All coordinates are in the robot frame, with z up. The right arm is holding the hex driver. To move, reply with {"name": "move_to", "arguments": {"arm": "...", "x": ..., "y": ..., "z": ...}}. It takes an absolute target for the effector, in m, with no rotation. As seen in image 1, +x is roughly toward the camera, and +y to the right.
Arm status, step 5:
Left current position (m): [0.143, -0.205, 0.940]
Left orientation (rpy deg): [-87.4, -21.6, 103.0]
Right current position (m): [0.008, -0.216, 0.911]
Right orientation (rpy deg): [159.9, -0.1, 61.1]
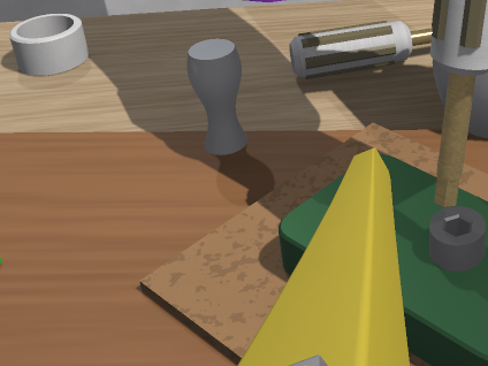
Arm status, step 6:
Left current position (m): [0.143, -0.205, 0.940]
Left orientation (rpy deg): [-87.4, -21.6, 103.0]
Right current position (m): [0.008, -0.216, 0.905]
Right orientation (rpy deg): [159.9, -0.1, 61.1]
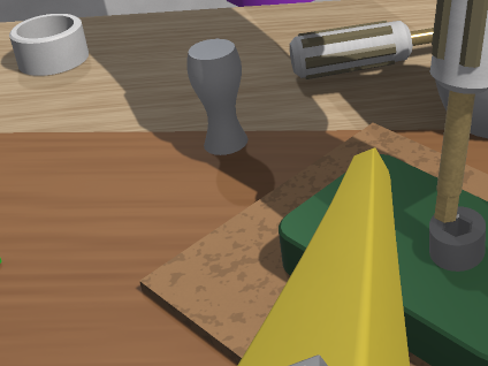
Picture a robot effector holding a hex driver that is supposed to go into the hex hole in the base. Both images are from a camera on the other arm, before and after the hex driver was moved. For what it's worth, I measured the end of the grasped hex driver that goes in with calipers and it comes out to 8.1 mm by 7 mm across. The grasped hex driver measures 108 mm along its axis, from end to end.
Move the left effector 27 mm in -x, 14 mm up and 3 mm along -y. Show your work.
Now at [0.143, -0.205, 0.940]
Move by [-0.027, -0.003, 0.014]
x: 0.143 - 0.027 = 0.116
y: -0.205 - 0.003 = -0.208
z: 0.940 + 0.014 = 0.954
So: {"name": "move_to", "arguments": {"arm": "left", "x": 0.116, "y": -0.208, "z": 0.954}}
